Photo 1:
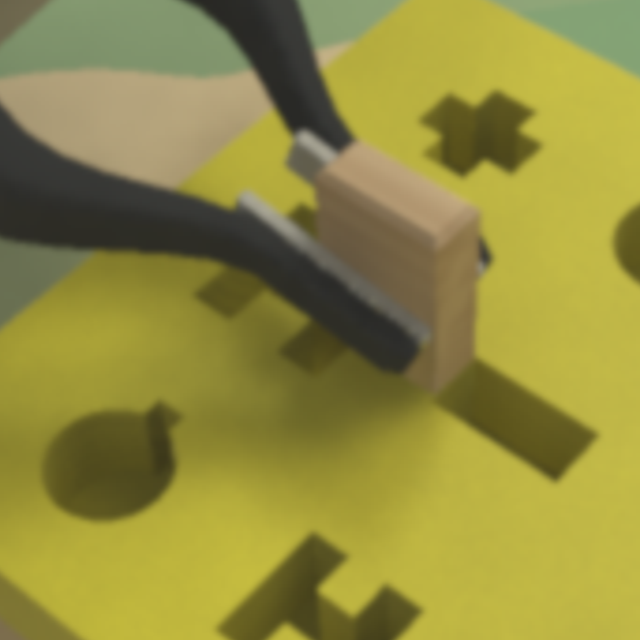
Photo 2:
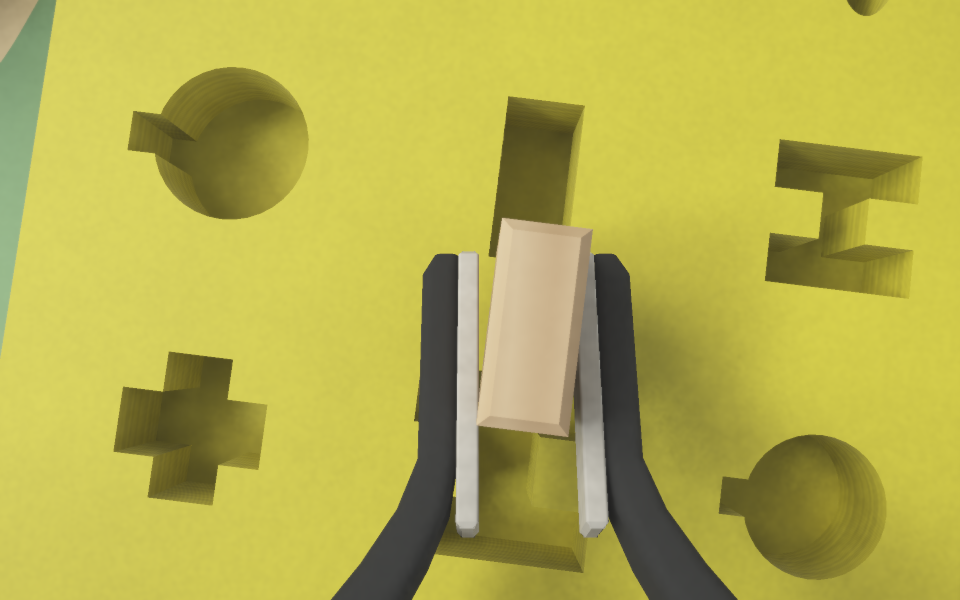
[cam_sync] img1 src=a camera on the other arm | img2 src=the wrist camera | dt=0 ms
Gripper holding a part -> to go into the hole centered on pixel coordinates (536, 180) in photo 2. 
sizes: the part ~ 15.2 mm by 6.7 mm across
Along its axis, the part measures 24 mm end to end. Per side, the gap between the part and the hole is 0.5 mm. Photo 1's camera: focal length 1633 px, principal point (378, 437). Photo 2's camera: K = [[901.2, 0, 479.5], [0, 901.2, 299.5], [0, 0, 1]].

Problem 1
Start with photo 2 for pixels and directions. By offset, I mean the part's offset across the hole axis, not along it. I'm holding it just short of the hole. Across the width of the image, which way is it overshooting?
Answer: To the left.
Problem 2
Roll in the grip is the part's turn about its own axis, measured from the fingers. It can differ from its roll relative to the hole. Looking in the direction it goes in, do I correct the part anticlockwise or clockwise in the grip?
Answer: anticlockwise
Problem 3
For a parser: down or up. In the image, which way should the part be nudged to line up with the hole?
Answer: up
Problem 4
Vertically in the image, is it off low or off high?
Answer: Low
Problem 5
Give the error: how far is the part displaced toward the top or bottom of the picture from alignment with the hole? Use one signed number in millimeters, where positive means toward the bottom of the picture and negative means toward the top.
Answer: +15.2 mm
